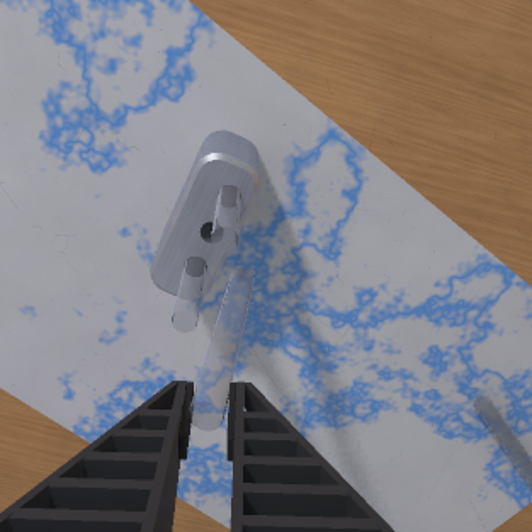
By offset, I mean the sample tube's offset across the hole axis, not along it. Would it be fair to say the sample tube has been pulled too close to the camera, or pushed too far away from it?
pushed
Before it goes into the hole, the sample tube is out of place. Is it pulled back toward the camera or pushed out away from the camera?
Pushed out
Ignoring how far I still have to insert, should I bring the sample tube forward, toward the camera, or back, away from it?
I should bring it forward.
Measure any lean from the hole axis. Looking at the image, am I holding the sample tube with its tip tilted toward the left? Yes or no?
No
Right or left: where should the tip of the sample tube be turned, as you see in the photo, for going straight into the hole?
left
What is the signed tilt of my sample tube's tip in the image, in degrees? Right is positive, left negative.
6°
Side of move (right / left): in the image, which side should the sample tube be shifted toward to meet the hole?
Left
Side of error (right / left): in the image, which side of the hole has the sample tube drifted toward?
Right
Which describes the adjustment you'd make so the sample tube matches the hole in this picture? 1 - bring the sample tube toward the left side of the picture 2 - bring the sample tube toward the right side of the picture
1
